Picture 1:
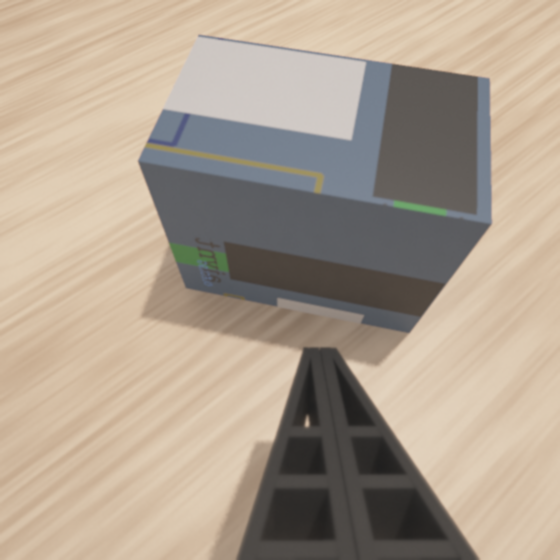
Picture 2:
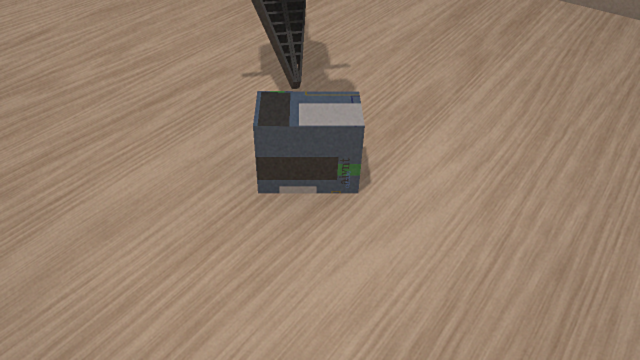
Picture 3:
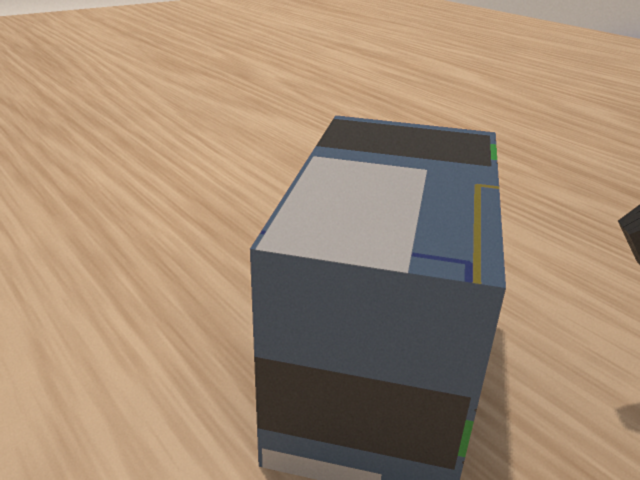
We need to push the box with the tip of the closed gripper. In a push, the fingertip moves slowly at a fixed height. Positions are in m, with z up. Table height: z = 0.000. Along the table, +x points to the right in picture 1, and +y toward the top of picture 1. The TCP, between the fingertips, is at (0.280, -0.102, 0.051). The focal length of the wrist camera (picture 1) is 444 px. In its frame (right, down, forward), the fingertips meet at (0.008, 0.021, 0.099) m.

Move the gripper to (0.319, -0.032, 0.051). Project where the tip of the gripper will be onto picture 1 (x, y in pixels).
(438, 146)

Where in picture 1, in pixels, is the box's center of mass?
(315, 199)

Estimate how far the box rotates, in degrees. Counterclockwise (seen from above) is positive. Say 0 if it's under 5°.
42

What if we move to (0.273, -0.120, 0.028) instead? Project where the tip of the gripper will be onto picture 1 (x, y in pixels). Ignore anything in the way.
(281, 474)
